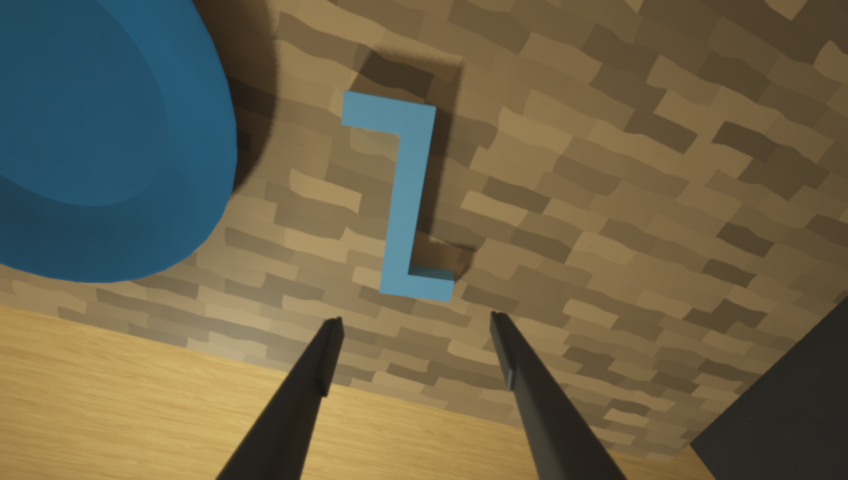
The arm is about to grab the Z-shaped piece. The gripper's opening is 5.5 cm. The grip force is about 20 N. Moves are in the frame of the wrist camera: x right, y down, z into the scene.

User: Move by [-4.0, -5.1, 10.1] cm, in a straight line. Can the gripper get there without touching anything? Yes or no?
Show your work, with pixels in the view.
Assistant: Path of the gripper's tip: [416, 323] to [361, 211]
Height above the table: 15.2 cm to 3.9 cm
Nothing is in the way.
Answer: Yes
